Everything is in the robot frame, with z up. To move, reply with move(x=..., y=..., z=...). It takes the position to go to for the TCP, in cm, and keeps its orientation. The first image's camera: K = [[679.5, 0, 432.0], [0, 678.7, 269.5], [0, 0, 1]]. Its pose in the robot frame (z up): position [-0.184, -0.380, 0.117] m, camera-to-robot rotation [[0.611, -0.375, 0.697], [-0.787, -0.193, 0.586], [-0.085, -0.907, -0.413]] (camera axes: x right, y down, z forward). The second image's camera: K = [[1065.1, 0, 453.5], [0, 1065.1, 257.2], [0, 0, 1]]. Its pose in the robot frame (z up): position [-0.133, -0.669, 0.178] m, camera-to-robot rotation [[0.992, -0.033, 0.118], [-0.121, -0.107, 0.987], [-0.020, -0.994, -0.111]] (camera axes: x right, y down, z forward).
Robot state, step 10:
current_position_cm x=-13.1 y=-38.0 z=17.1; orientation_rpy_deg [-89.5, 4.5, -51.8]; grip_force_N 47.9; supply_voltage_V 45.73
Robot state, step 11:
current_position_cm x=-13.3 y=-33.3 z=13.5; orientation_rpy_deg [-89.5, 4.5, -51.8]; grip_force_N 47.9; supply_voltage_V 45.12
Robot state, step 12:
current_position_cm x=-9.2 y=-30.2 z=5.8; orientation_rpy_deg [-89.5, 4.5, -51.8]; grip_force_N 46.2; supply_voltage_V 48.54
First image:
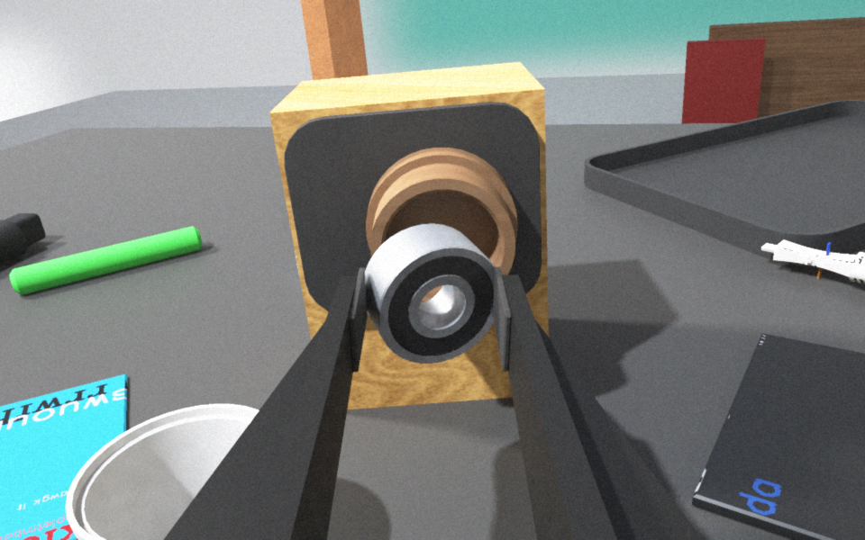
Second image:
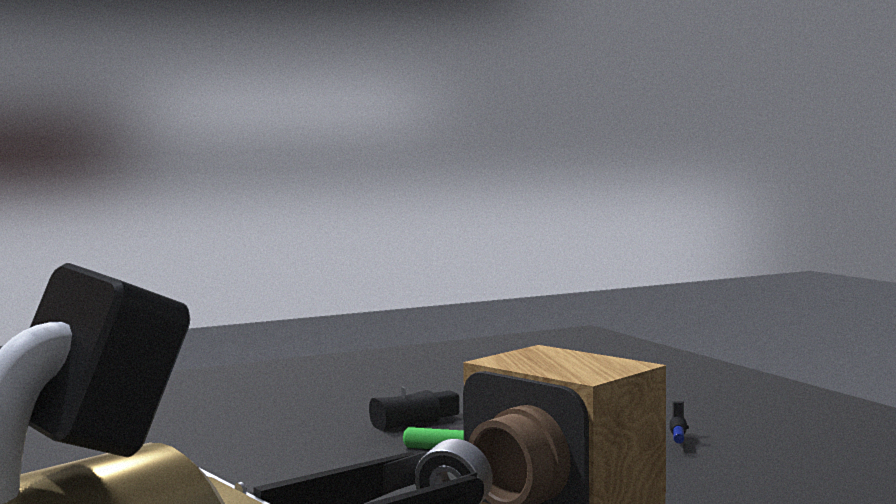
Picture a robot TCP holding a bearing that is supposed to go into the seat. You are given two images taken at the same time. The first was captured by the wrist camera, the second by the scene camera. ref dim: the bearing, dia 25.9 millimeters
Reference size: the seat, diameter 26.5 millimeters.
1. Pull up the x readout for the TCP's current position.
-9.2 cm

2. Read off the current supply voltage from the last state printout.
48.54 V

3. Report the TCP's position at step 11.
x=-13.3 y=-33.3 z=13.5
